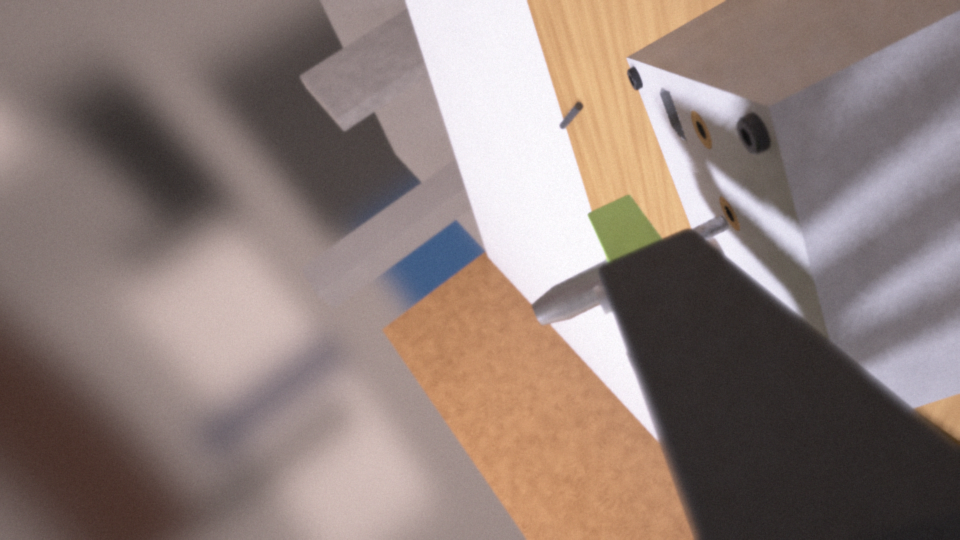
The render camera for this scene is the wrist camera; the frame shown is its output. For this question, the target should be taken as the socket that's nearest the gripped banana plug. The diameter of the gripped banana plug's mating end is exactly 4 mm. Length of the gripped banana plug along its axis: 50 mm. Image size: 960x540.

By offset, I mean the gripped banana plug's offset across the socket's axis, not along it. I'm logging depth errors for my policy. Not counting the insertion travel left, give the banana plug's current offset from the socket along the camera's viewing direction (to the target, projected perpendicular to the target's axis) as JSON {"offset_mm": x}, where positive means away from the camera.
{"offset_mm": -4.7}
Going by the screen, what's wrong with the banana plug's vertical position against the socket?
It's low
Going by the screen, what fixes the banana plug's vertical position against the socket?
Bring it higher
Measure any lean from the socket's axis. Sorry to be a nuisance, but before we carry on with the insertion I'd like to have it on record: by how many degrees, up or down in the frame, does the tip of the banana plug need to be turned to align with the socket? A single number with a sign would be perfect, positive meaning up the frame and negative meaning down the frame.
-2°
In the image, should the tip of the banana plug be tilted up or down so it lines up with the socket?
down
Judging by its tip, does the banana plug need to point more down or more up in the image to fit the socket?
down
